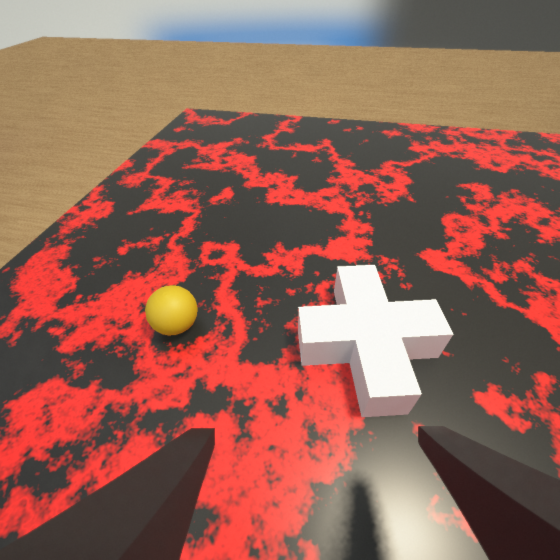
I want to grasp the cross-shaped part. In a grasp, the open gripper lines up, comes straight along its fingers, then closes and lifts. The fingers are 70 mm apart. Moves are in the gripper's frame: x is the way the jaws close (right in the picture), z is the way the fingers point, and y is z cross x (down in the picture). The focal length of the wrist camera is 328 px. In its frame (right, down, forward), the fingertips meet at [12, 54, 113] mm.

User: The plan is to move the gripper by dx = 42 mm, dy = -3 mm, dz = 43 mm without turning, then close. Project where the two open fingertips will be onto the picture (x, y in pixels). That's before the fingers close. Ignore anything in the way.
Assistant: [321, 384] and [469, 382]

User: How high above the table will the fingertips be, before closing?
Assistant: 26 mm

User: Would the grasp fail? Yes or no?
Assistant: Yes
